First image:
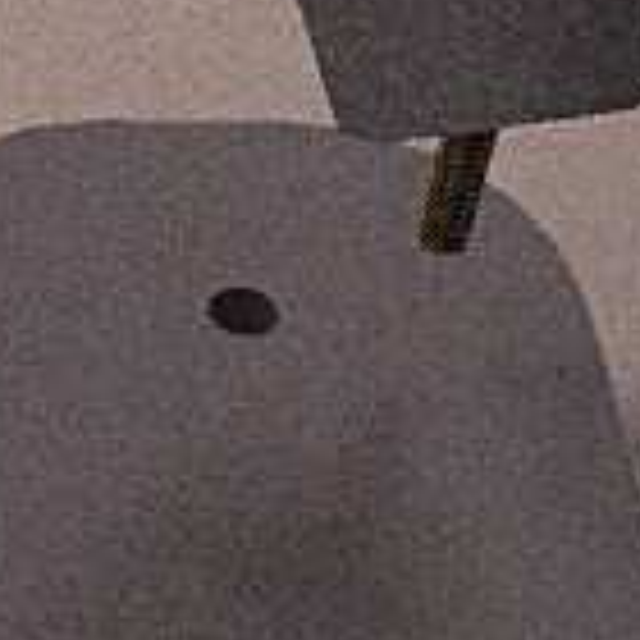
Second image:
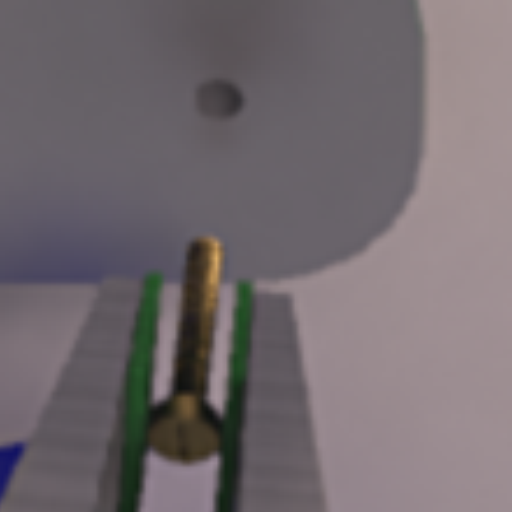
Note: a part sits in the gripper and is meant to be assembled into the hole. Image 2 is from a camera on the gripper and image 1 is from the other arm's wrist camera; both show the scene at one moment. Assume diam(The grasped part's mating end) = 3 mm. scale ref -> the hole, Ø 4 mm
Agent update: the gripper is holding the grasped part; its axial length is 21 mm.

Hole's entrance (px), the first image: [243, 311]
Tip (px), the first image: [440, 239]
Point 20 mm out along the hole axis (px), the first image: [306, 46]
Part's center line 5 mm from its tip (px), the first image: [458, 173]
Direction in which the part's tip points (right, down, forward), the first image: [-0.04, 0.72, 0.70]
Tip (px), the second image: [205, 249]
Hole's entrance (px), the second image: [218, 100]
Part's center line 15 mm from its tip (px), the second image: [189, 383]
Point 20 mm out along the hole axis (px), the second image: [198, 270]
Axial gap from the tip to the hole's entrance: 7 mm
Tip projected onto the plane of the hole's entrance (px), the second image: [211, 193]
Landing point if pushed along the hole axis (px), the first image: [416, 329]

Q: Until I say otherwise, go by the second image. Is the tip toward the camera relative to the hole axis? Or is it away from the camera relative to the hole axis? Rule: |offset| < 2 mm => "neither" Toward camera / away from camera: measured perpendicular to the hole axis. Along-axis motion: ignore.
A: Away

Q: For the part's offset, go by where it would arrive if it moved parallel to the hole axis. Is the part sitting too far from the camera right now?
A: Yes

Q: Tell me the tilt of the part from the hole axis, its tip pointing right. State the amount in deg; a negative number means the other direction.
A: 0.0
